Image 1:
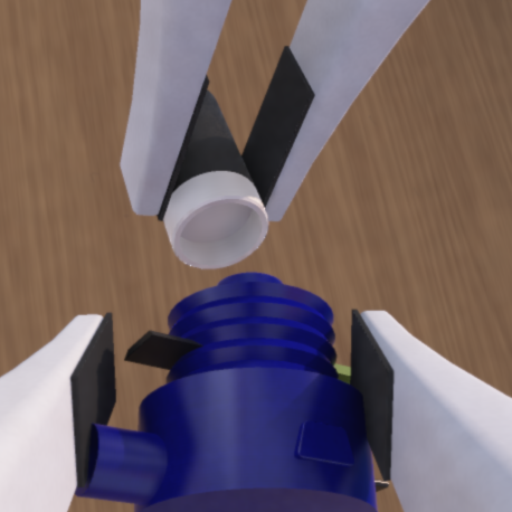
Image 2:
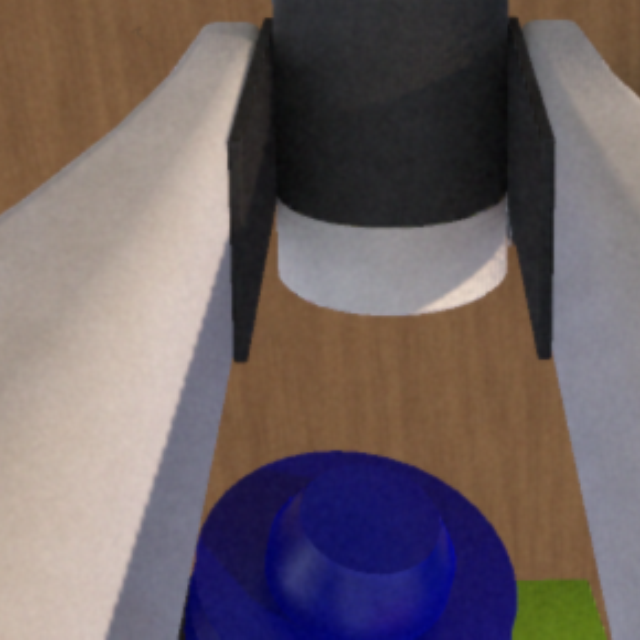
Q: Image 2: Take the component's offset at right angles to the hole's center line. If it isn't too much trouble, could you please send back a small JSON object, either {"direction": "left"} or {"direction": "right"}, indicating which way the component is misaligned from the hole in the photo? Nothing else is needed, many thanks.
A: {"direction": "left"}
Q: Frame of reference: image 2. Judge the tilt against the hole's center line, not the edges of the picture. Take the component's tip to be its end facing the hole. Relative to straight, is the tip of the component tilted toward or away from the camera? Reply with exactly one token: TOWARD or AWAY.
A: TOWARD
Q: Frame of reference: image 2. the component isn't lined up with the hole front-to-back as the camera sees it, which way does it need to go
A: back, away from the camera
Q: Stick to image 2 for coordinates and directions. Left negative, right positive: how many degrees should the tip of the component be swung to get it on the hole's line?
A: -10°
